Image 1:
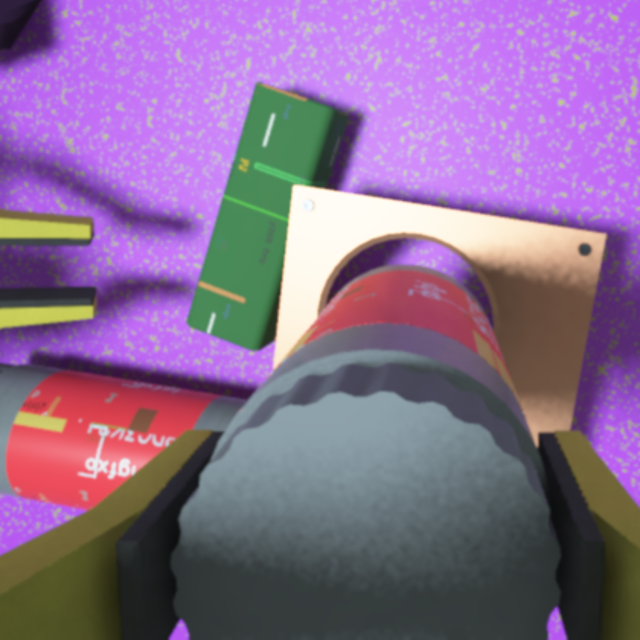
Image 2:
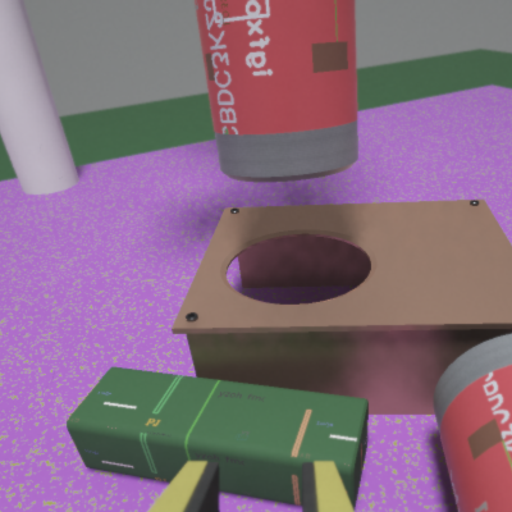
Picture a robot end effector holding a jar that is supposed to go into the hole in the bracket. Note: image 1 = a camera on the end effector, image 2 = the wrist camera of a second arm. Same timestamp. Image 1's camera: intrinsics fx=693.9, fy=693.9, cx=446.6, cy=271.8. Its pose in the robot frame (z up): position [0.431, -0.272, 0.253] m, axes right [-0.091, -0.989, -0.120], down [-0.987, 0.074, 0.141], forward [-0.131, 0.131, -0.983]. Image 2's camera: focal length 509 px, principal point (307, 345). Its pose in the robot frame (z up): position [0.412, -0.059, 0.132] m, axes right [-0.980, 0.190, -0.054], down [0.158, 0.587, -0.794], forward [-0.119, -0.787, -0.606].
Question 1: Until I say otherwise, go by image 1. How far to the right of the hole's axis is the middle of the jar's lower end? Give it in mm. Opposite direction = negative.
6
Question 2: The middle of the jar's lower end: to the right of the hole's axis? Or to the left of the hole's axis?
right
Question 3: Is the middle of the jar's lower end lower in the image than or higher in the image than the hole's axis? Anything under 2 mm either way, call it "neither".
neither
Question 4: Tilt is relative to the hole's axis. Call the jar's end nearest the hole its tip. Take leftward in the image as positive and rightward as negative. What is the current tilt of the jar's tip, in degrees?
8°
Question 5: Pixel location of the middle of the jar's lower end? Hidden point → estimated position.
(405, 351)
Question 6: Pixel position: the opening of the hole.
(406, 324)
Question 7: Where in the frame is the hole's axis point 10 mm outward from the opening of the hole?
(400, 331)
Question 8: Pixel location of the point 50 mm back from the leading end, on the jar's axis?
(394, 414)
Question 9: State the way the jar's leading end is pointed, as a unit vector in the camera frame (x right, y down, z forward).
[-0.02, -0.14, 0.99]
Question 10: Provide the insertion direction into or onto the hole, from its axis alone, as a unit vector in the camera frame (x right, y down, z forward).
[0.12, -0.14, 0.98]
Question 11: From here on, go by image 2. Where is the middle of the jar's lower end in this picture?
(289, 168)
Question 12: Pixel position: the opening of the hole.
(298, 262)
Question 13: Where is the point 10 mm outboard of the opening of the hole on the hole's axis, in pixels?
(296, 238)
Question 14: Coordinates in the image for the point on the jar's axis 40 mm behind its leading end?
(277, 32)
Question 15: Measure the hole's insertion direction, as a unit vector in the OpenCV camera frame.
[0.05, 0.79, 0.61]
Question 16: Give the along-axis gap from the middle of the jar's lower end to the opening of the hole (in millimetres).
34 mm
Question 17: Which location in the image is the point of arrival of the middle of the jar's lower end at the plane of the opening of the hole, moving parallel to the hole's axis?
(296, 256)
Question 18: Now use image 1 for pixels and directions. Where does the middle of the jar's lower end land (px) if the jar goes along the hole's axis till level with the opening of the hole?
(424, 324)
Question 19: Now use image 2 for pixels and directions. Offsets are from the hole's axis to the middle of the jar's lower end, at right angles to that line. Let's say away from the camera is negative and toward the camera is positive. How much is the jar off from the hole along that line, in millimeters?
-6 mm
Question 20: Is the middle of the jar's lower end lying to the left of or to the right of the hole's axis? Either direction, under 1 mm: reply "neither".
neither
